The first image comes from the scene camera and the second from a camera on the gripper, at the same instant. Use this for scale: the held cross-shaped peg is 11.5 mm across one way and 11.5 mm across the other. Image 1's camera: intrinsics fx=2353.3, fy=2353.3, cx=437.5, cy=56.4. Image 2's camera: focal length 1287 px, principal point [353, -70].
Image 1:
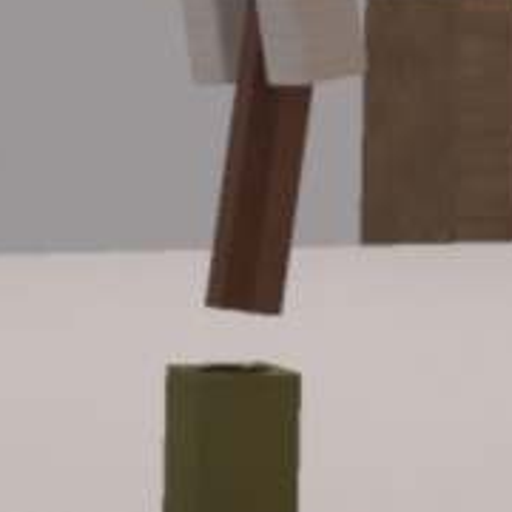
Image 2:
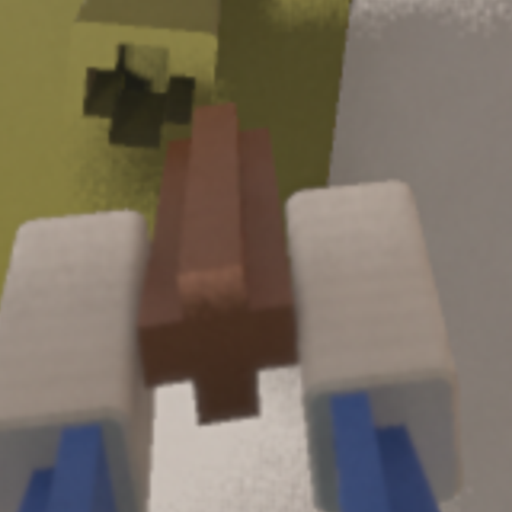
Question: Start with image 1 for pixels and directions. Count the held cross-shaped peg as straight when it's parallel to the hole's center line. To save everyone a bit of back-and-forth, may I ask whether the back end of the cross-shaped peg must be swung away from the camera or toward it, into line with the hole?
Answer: Toward
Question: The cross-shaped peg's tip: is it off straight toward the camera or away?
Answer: Toward, by 3°.
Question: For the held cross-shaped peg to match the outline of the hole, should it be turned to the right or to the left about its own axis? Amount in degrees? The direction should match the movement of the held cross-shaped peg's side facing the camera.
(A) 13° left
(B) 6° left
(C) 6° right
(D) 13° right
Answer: A
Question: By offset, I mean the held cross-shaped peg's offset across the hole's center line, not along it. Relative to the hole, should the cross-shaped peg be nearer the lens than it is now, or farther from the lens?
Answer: Farther
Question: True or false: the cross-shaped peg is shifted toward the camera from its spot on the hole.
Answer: True
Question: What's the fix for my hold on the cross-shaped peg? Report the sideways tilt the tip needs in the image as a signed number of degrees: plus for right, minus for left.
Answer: 7°
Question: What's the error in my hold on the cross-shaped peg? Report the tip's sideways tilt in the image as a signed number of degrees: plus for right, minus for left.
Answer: -7°
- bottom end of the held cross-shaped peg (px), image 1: [243, 311]
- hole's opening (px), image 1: [233, 369]
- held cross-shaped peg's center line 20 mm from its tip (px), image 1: [260, 184]
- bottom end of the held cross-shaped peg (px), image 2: [221, 153]
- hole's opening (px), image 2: [139, 96]
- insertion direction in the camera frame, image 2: [-0.09, -0.21, 0.97]
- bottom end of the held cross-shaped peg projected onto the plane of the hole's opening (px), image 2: [222, 122]
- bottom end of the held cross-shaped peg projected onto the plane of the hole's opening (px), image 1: [241, 377]
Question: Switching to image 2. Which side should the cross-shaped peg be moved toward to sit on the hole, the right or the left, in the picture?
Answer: left
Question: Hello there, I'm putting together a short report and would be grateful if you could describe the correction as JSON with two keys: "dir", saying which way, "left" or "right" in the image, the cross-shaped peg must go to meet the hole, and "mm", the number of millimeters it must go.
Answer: {"dir": "left", "mm": 10.4}
